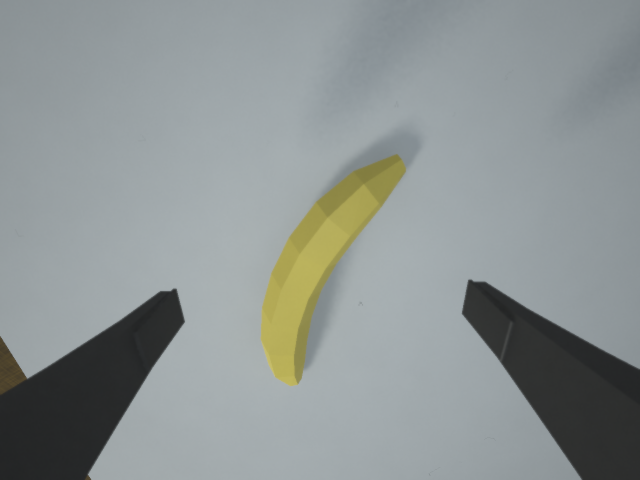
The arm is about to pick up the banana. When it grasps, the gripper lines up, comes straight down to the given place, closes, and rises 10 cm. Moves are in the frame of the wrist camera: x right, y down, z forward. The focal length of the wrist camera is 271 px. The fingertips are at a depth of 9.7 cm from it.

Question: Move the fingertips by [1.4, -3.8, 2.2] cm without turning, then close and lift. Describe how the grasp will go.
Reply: It slips out of the fingers as they lift.

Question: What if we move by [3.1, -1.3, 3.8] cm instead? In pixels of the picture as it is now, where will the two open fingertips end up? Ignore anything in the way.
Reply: [282, 260] and [485, 254]

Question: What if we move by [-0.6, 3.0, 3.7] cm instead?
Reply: [207, 347] and [411, 341]

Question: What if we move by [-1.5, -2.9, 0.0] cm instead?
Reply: [138, 224] and [421, 215]

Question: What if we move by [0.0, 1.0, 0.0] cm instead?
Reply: [181, 333] and [464, 324]

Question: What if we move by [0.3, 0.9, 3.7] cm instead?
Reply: [225, 306] and [430, 300]

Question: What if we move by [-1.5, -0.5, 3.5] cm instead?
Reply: [187, 277] and [394, 271]

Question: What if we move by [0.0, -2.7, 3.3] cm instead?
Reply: [216, 232] and [427, 225]

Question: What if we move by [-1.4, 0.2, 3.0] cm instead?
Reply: [184, 293] and [400, 287]
